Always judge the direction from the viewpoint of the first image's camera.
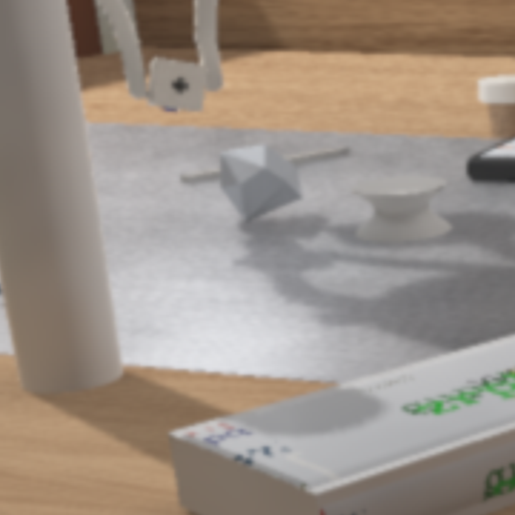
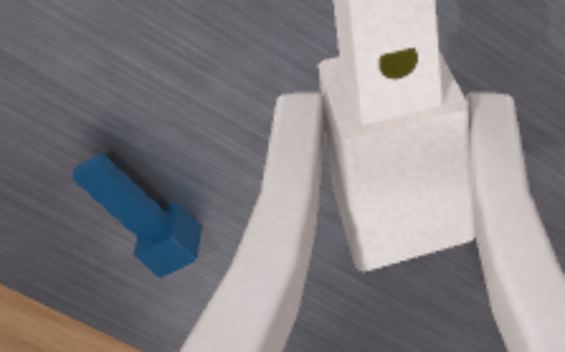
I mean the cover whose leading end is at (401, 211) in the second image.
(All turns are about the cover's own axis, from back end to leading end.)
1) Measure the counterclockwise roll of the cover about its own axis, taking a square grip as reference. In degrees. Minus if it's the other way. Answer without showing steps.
-15
